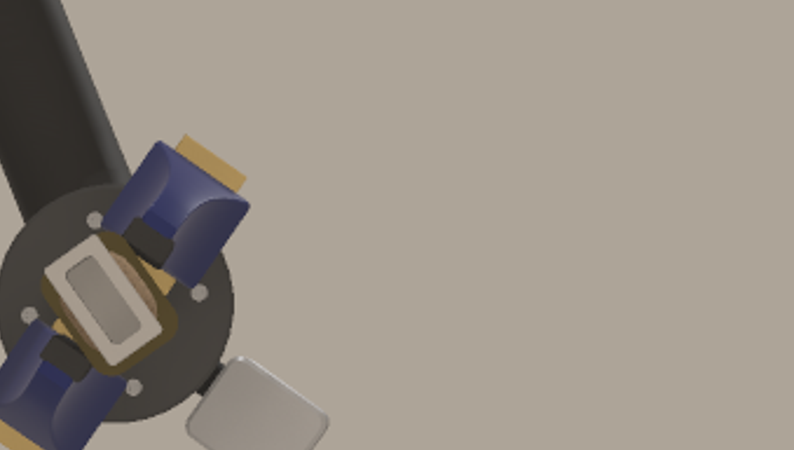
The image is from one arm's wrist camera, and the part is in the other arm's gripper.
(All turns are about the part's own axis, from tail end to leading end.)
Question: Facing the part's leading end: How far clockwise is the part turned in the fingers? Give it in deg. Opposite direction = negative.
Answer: 20
